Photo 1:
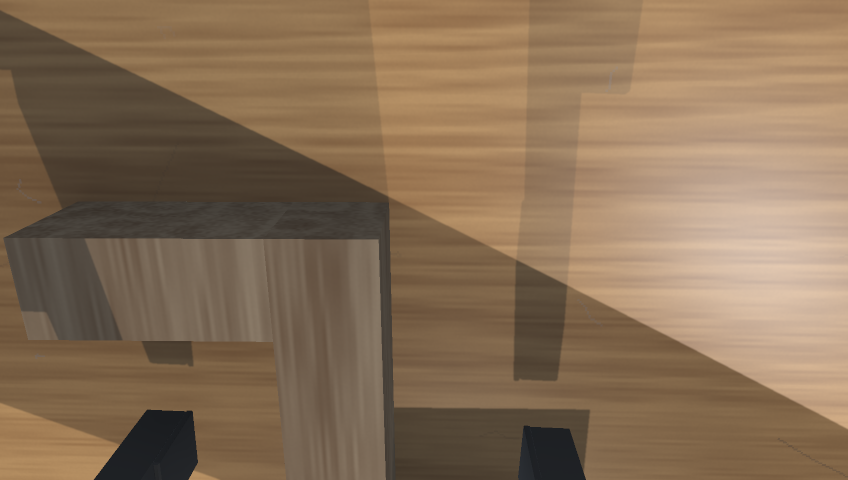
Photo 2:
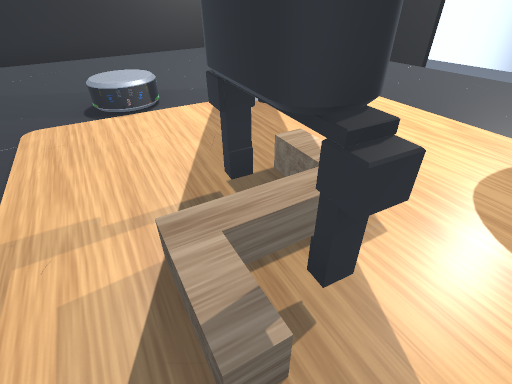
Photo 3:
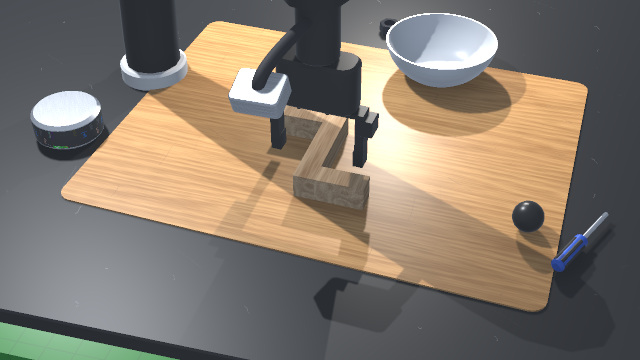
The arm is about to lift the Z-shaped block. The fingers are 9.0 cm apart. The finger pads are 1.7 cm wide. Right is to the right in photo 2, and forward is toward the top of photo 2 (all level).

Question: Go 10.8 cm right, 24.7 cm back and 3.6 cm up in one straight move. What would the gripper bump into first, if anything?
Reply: The Z-shaped block
